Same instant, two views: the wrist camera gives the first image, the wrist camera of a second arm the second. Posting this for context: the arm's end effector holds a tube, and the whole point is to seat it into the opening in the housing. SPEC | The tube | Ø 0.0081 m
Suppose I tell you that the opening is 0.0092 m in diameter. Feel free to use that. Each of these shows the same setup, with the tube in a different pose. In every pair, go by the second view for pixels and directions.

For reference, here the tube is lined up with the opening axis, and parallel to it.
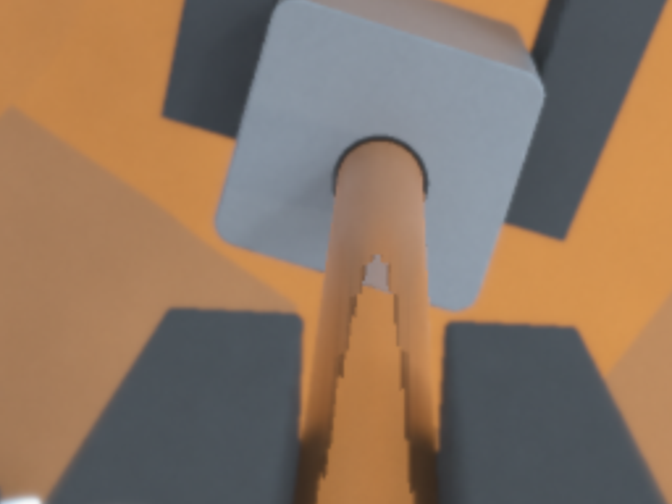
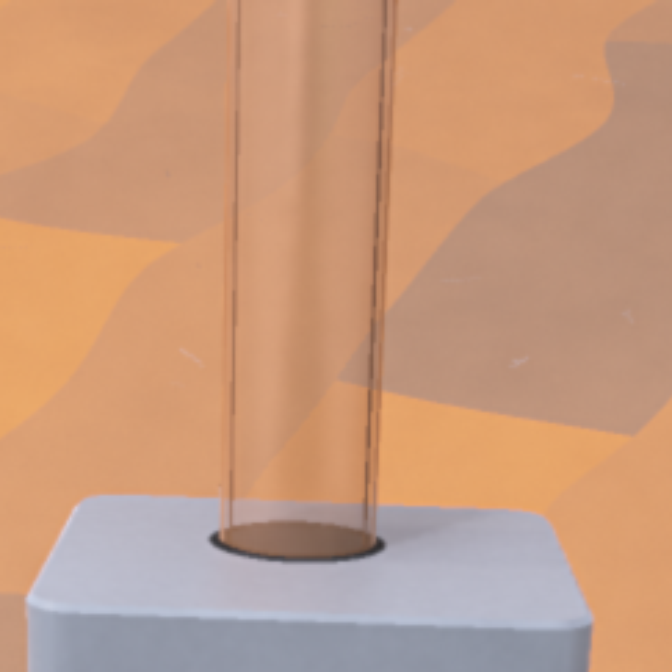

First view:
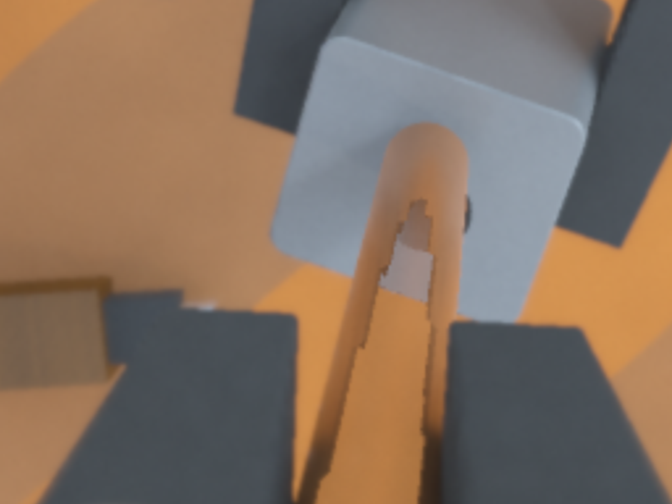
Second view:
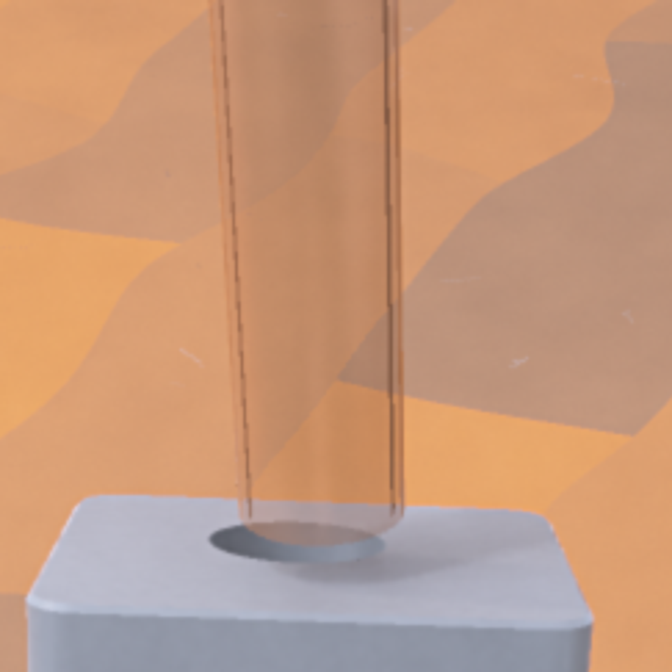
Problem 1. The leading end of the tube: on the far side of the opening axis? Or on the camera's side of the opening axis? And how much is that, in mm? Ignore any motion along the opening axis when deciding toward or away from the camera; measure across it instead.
6 mm to the camera's side
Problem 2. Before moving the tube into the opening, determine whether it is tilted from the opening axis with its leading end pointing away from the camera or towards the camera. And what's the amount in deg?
12.9° away
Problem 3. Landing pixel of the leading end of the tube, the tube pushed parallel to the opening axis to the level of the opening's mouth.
(319, 571)
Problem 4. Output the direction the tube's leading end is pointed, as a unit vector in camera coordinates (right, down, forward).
[0.01, 0.83, 0.56]
